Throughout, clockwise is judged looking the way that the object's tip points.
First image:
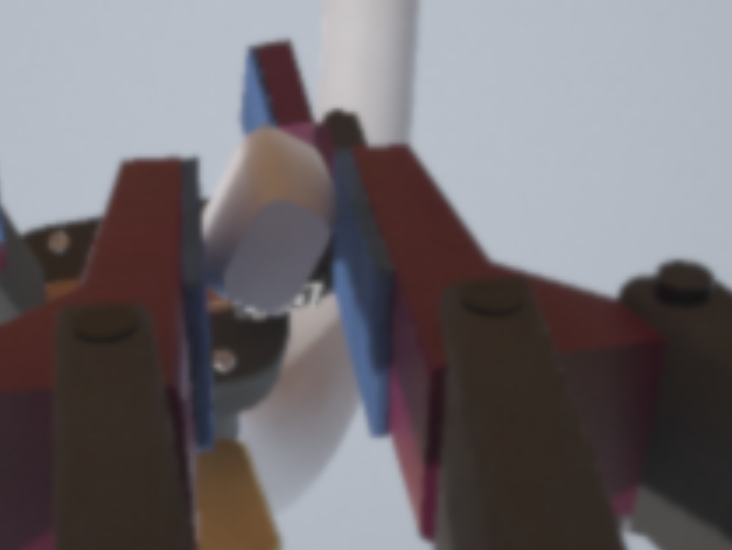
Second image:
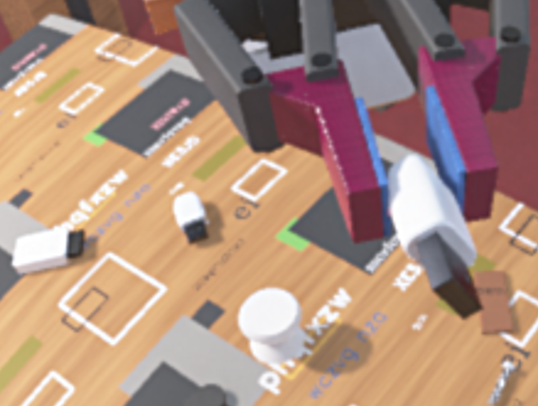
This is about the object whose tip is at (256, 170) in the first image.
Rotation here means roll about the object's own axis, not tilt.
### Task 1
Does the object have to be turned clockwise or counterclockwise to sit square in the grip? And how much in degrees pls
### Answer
Counterclockwise, 30°
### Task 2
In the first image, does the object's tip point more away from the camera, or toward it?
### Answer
Away
